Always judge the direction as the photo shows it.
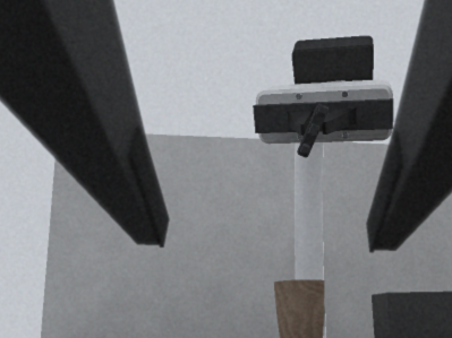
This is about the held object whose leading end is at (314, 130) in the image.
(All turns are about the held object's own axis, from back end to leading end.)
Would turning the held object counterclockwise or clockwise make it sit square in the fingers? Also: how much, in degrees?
Counterclockwise, 25 degrees

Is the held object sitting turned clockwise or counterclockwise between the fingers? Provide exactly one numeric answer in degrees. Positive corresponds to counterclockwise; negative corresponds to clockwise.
-25
